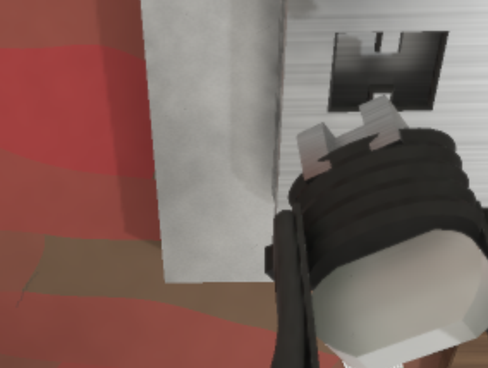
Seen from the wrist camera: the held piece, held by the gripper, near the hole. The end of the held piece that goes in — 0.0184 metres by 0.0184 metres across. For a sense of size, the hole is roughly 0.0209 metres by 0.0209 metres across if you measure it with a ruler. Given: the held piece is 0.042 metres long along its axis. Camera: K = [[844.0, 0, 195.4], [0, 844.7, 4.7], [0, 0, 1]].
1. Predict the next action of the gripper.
Tilt the held piece's back end 3° left, pivoting on its tip. Turn it 31° clockwise, as seen from its back end. Move the held piece 7.5 mm right and 2.3 mm away from the camera. Then push it straight in.
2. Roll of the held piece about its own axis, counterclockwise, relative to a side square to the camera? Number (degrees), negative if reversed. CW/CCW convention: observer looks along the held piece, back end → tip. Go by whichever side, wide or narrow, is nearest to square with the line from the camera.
16
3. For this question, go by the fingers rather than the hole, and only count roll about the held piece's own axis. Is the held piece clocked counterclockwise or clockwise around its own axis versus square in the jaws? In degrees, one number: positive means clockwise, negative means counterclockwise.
-31
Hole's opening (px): (385, 73)
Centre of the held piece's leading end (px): (361, 140)
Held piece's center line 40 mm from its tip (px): (413, 338)
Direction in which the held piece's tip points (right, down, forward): [-0.05, -0.62, 0.78]
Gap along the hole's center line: 18.6 mm
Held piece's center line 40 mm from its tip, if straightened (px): (400, 338)
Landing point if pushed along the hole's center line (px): (347, 72)
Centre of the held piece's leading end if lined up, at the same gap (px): (402, 141)
